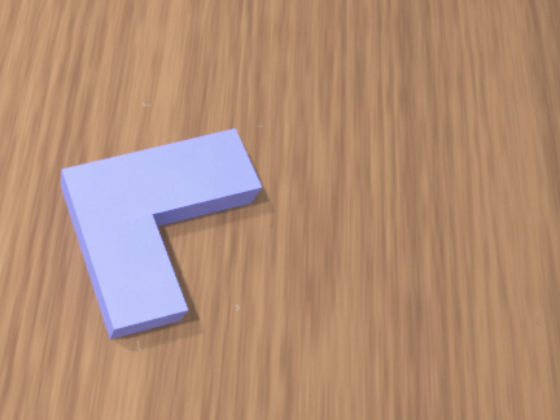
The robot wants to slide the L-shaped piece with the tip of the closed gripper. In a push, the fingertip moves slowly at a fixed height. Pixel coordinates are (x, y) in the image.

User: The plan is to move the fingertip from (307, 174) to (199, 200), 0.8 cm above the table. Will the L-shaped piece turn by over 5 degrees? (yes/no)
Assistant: no
